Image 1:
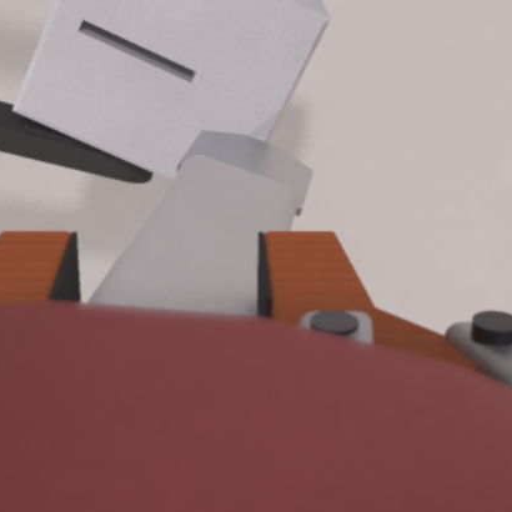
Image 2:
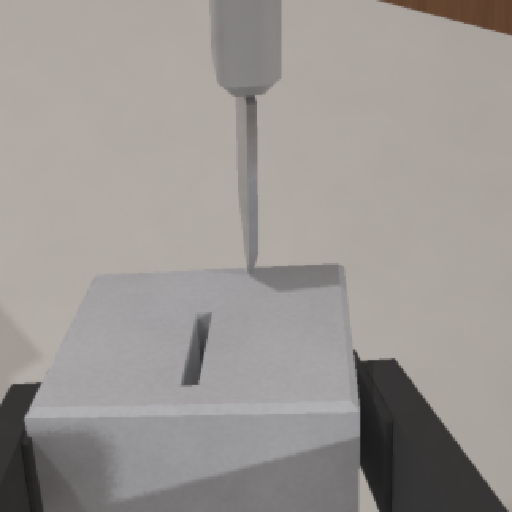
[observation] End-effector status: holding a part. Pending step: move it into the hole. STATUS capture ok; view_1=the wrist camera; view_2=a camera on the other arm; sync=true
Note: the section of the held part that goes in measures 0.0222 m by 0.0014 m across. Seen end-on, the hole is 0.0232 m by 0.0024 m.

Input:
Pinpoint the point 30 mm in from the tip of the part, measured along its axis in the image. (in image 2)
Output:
[244, 78]
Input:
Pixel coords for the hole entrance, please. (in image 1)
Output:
[137, 51]
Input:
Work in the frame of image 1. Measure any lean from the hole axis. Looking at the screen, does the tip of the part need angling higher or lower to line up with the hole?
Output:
Higher
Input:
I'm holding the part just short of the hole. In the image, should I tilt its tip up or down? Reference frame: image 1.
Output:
Up
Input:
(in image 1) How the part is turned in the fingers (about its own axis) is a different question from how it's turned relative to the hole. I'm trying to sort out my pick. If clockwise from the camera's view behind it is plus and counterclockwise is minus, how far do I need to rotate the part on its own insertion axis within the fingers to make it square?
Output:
-18.0°
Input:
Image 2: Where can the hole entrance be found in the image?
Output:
[197, 346]
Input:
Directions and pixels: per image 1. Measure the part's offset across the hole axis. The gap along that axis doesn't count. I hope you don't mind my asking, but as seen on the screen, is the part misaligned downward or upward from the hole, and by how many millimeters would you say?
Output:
Downward, 17.3 mm
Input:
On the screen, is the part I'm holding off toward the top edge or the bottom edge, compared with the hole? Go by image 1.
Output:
bottom
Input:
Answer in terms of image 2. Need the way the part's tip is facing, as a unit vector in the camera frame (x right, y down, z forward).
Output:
[0.10, 0.78, 0.62]
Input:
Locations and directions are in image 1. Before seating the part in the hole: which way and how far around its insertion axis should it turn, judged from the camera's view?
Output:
clockwise 7.0°
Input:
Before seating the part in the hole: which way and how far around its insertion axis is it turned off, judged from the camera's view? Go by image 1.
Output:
counterclockwise 7.0°
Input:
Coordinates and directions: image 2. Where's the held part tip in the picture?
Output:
[248, 263]
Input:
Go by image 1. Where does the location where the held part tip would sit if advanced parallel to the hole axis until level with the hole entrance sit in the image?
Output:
[261, 141]
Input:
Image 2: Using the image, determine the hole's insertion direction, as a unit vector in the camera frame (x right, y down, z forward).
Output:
[0.11, 0.86, 0.49]
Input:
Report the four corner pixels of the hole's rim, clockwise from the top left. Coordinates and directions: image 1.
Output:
[82, 19], [196, 71], [191, 83], [78, 31]
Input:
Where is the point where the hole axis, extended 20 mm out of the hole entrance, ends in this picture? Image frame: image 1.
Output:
[128, 77]
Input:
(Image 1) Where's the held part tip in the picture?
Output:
[262, 142]
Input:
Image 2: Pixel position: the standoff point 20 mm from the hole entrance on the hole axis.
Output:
[186, 205]
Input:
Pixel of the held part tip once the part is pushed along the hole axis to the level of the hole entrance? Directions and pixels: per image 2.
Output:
[248, 268]
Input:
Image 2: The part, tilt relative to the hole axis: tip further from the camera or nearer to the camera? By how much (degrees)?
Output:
Further, 9.1 deg
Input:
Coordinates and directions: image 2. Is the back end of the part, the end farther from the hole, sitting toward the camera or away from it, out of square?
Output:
Toward the camera
